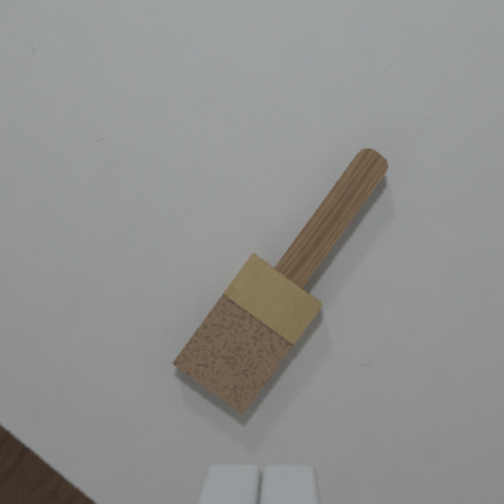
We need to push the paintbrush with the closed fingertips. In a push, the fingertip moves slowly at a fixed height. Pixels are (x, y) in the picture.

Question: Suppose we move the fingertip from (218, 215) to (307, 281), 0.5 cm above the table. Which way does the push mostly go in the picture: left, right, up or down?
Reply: right

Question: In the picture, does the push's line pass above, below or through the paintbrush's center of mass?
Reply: Above it

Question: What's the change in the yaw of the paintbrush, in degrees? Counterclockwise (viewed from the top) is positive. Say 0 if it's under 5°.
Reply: -23
